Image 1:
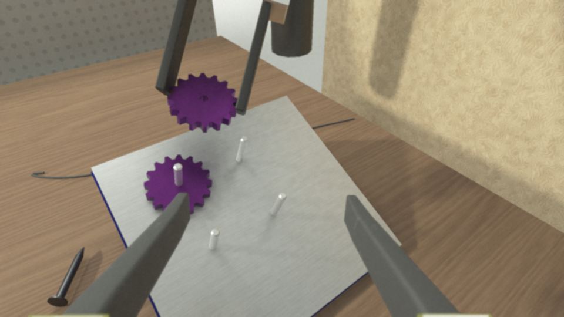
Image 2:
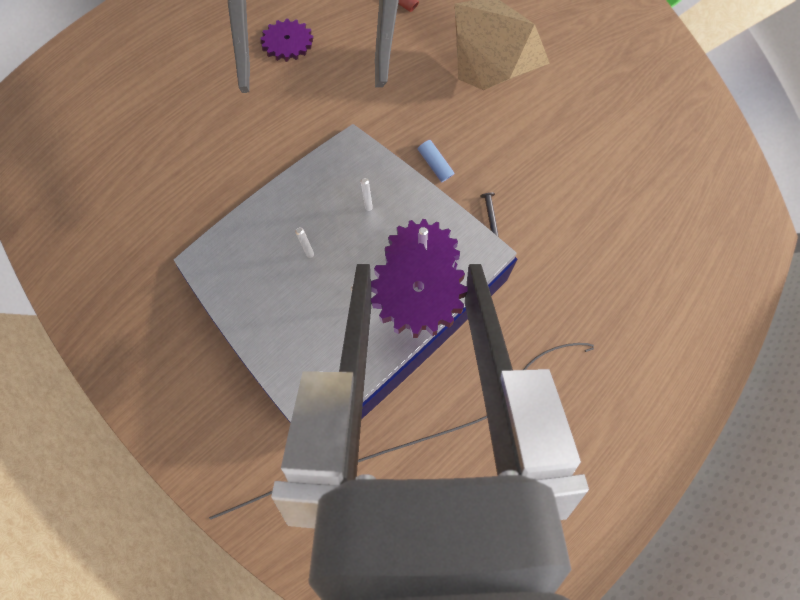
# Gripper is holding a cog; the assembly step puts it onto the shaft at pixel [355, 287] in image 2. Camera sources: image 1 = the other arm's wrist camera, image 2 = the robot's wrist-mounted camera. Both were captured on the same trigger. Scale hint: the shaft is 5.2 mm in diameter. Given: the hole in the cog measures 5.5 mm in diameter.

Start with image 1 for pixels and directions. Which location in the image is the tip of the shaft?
(244, 138)
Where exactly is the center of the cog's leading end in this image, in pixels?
(203, 105)
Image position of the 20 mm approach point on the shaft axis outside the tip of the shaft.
(248, 122)
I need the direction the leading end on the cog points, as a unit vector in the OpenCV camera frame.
[-0.23, 0.50, 0.83]
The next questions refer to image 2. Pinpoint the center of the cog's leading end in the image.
(418, 291)
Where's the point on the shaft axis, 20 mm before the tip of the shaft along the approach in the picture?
(350, 271)
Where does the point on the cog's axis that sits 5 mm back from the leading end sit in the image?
(418, 287)
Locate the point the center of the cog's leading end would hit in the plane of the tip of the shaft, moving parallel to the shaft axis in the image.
(417, 302)
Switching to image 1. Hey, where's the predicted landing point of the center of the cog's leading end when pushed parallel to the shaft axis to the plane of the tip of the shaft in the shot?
(202, 117)
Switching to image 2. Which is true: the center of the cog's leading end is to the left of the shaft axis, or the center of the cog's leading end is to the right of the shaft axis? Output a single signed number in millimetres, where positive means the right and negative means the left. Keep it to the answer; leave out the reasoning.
31.7
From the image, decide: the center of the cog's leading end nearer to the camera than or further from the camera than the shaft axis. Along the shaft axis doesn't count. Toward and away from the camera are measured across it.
Nearer
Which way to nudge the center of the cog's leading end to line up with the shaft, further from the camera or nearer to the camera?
Further
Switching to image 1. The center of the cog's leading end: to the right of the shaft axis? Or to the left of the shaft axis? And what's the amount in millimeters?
Left, 32.1 mm
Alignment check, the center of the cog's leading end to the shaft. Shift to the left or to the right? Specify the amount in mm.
Right, 32.1 mm
